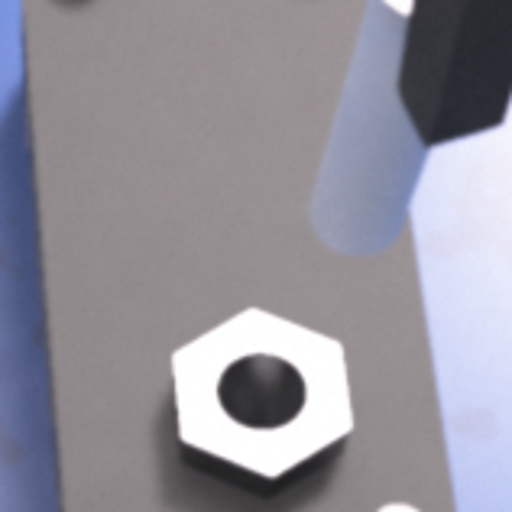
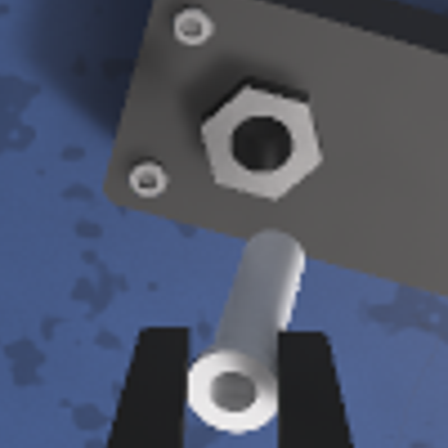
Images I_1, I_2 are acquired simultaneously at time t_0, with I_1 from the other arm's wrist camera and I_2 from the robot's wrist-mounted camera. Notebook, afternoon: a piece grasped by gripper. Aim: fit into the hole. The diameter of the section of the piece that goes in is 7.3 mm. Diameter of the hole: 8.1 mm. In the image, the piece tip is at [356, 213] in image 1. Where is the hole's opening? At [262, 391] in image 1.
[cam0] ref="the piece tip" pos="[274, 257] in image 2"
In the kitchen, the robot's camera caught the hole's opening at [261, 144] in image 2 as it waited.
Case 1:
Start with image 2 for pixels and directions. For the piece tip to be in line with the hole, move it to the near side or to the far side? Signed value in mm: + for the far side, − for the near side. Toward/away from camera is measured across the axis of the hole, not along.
-6.9
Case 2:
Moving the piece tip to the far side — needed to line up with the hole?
no
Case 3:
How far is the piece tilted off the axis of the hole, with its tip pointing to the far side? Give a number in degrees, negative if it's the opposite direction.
-1
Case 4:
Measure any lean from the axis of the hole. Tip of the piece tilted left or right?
Right
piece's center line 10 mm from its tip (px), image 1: [381, 138]
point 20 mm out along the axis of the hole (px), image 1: [284, 242]
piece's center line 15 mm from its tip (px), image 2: [254, 320]
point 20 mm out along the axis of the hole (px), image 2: [256, 213]
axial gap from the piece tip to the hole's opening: 17.6 mm
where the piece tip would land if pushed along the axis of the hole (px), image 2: [277, 194]
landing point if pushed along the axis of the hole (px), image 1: [329, 346]
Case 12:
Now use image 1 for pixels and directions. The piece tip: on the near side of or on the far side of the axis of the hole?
far side
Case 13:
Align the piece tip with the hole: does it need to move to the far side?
no
